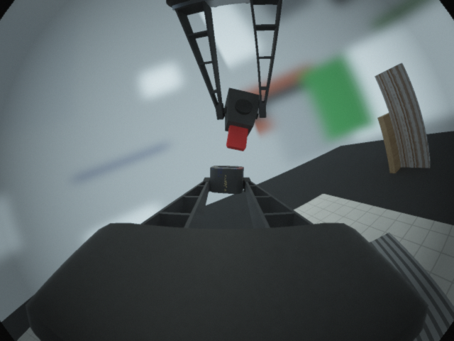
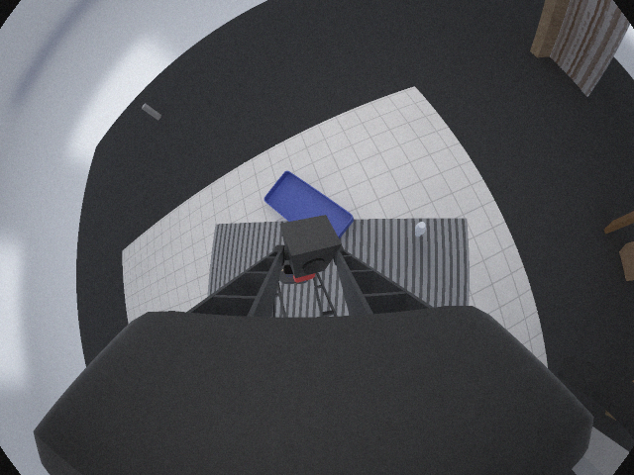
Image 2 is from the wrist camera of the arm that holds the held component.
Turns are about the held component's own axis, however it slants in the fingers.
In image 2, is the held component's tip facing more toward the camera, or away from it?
Away
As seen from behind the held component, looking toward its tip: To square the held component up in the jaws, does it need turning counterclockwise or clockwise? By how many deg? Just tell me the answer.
Clockwise, 19°
